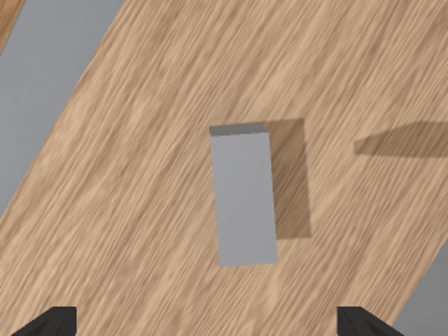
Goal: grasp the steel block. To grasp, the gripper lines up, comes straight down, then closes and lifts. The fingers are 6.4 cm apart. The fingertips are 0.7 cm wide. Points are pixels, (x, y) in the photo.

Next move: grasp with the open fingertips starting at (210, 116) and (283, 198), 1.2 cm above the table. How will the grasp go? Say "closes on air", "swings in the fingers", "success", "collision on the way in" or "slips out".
slips out
